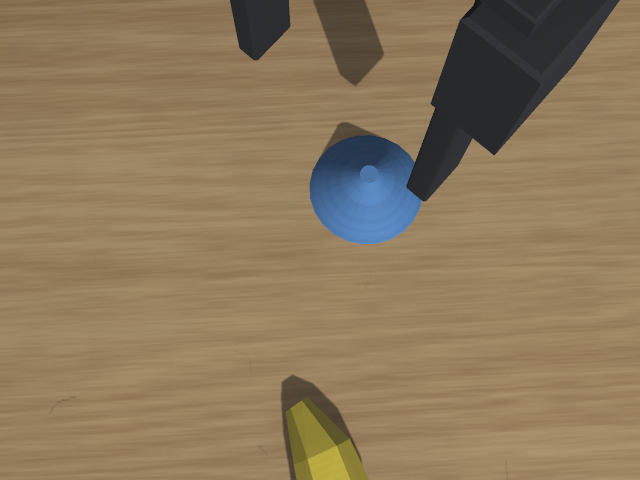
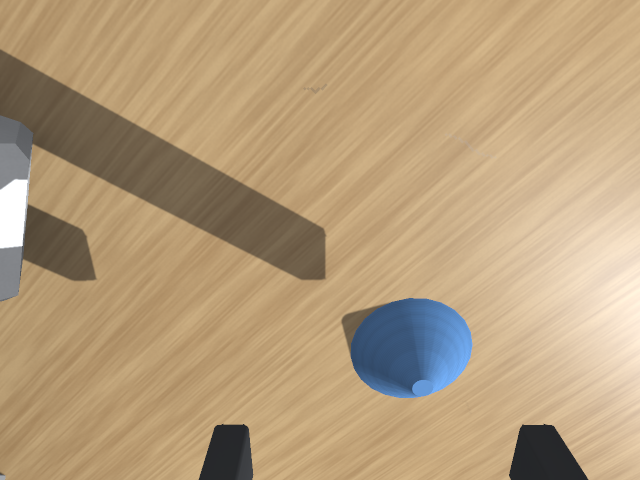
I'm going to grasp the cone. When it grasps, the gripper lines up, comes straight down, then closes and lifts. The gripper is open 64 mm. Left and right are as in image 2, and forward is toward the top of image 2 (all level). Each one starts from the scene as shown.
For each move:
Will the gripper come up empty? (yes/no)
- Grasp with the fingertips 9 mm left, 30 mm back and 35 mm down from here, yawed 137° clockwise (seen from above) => yes
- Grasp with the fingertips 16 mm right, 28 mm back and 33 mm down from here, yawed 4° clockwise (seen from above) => yes
